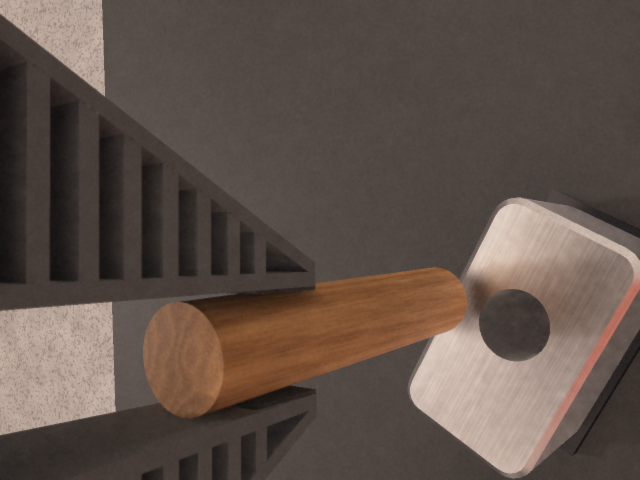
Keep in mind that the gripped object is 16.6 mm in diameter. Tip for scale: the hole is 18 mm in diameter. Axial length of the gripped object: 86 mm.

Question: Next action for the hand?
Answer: Move the gripped object 10.1 mm toward the bottom of the picture and 15.0 mm to the near side. Then guide it straight in.
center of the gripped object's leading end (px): x=435, y=300
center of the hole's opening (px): x=513, y=325
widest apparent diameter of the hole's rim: 75 px
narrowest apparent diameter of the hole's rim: 69 px
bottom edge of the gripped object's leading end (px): x=444, y=332
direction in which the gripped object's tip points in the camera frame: [0.57, -0.02, 0.82]
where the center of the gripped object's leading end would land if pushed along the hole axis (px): x=449, y=298
